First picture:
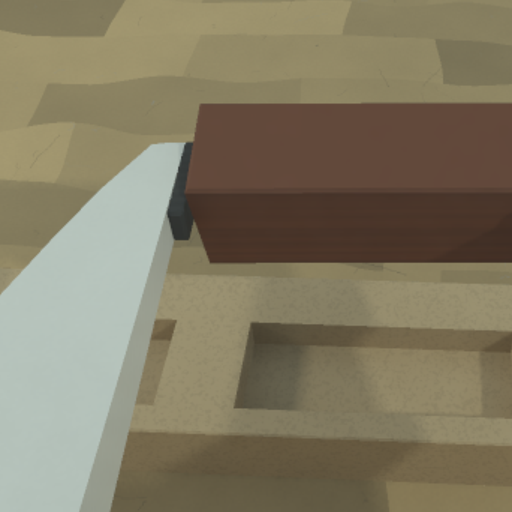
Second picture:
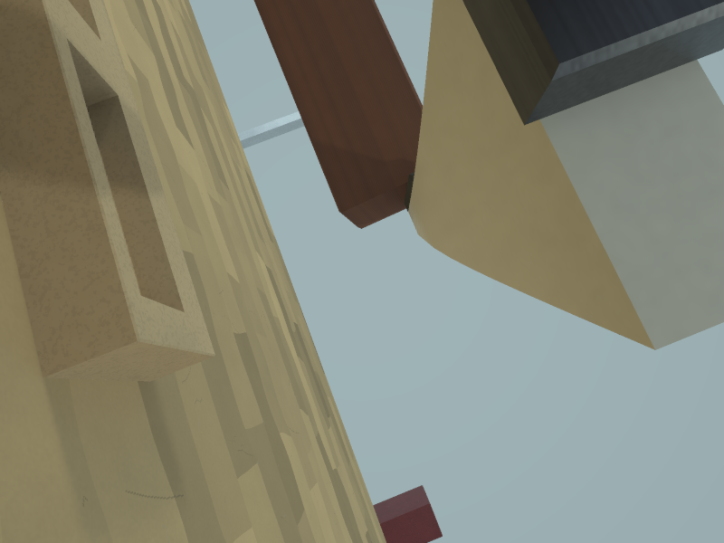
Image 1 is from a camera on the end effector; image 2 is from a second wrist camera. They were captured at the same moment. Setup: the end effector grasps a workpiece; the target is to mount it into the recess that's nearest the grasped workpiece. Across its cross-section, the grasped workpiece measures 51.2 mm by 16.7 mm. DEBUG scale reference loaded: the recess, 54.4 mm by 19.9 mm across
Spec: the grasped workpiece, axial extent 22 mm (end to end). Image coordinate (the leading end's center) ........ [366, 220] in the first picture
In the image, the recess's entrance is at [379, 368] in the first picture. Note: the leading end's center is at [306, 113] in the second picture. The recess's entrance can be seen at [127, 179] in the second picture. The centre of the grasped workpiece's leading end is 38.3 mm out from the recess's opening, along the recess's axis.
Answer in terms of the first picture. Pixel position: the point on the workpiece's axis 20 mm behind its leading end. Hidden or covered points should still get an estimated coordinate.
[363, 151]
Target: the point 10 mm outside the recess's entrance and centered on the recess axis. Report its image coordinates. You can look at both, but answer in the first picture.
[378, 338]
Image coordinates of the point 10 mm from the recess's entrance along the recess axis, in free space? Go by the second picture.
[174, 162]
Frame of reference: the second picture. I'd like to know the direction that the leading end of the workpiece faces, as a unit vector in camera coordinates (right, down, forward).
[-0.90, 0.40, 0.16]
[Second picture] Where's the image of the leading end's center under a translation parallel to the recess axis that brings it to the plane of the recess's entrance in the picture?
[133, 178]
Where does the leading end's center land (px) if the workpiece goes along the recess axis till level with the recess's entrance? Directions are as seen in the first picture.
[370, 352]
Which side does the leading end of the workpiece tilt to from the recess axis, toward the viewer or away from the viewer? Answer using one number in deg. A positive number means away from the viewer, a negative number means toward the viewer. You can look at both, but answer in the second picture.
10
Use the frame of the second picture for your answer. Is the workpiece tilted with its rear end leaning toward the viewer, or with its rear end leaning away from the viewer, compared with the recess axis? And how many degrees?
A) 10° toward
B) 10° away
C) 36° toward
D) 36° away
A
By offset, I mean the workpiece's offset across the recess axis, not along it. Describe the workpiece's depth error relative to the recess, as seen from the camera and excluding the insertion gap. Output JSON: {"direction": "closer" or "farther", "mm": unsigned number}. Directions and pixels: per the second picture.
{"direction": "farther", "mm": 4}
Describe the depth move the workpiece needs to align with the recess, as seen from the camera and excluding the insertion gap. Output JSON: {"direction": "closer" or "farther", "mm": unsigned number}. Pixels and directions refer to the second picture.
{"direction": "closer", "mm": 4}
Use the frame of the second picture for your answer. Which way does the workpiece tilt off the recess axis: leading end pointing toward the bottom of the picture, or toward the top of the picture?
down
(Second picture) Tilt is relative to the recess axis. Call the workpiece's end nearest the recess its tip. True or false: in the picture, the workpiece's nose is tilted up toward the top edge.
False
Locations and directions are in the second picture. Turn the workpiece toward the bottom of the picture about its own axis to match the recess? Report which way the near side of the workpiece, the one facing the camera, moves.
no
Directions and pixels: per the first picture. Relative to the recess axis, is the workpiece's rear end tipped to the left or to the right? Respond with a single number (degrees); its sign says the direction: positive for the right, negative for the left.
-1
